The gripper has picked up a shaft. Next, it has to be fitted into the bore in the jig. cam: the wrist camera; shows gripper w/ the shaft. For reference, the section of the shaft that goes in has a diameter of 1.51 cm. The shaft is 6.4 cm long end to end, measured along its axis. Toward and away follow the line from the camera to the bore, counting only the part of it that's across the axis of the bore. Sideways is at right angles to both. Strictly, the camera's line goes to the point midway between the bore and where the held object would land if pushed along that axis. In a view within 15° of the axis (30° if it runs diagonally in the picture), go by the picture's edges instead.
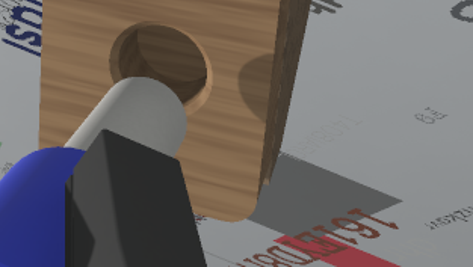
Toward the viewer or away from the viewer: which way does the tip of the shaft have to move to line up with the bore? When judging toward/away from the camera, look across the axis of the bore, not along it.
Toward

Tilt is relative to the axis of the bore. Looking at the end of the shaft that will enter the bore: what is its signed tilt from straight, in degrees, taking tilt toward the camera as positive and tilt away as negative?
-5°
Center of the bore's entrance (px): (159, 70)
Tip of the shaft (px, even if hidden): (145, 116)
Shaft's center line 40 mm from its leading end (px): (64, 237)
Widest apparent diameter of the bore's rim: 94 px
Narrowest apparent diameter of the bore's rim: 79 px

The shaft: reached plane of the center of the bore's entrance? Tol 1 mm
No
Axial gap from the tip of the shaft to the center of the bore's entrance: 7.7 mm
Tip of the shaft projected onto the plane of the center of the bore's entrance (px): (157, 95)
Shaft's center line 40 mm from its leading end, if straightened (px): (56, 259)
